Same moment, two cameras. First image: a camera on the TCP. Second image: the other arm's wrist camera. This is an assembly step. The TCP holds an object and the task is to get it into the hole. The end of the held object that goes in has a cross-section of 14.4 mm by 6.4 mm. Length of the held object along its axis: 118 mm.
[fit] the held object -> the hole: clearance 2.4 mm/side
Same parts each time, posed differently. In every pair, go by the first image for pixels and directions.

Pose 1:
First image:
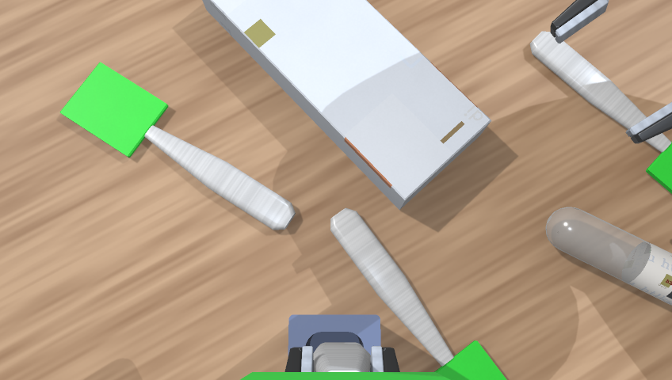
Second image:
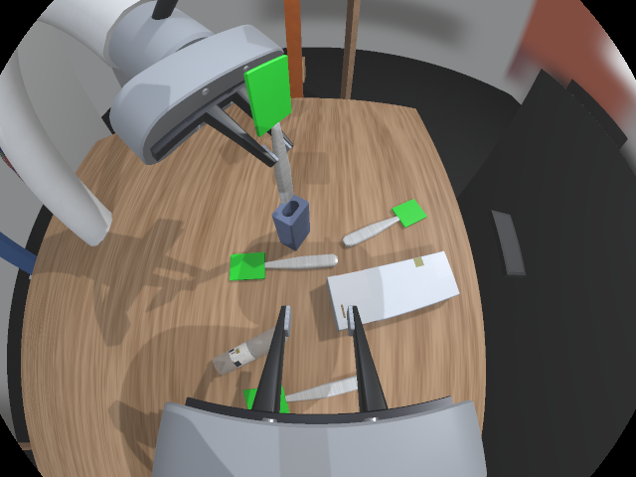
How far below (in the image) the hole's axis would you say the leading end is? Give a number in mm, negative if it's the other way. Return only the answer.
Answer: +0.1
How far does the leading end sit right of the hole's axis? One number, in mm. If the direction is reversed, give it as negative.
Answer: +1.8
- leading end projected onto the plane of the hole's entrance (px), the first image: (339, 349)
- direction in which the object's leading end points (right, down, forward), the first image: [0.00, 0.23, 0.97]

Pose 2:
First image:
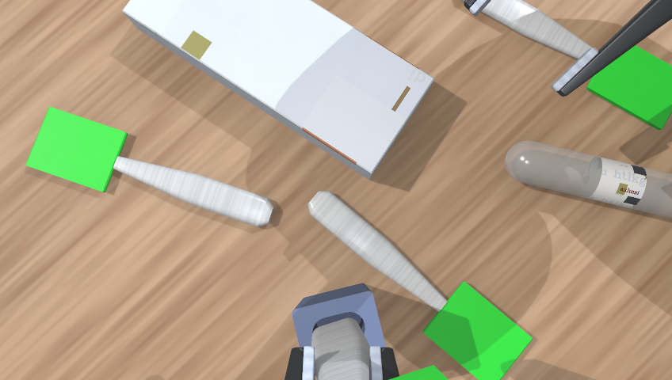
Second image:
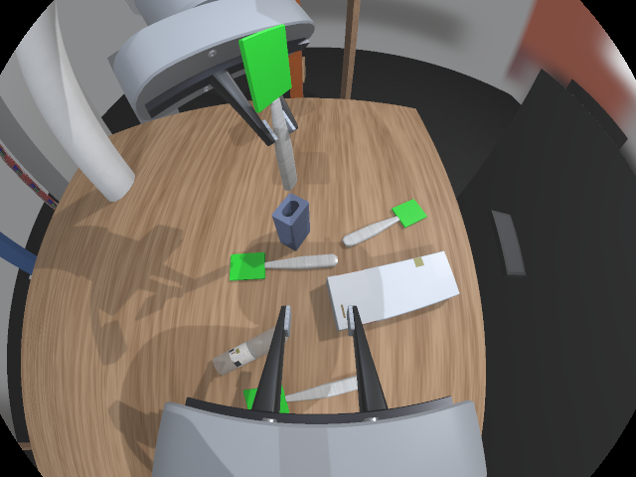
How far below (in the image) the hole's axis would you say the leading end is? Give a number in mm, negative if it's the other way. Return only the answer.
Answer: -4.3
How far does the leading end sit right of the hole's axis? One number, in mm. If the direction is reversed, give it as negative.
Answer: -1.0
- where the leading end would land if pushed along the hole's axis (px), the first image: (336, 318)
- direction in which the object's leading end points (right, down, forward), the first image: [-0.03, 0.11, 0.99]

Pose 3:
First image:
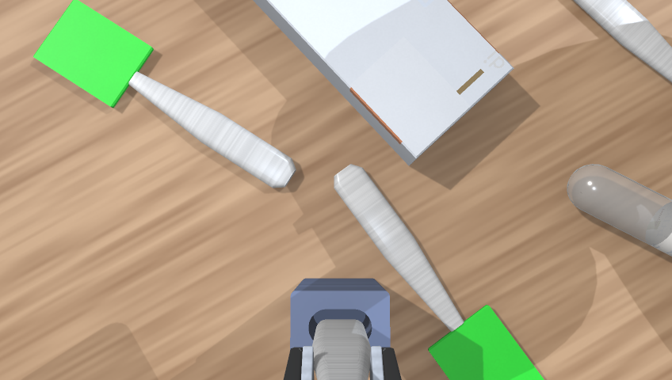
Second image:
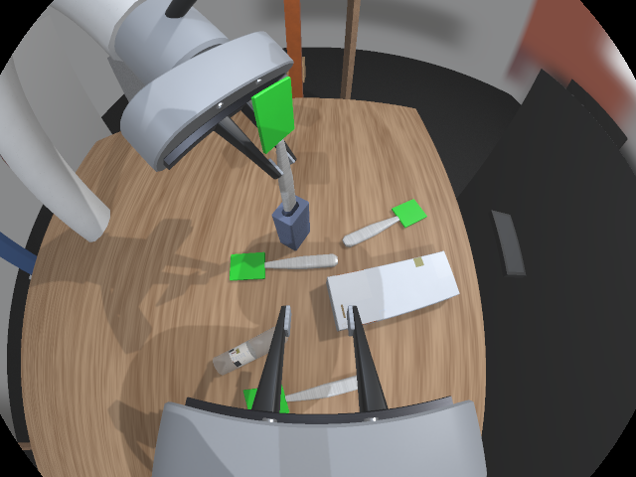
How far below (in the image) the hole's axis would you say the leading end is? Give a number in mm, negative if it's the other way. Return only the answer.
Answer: 0.0
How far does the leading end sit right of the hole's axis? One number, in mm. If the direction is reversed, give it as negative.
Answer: 0.0
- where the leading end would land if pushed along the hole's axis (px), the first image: (340, 327)
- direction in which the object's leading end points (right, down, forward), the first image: [0.00, 0.09, 1.00]
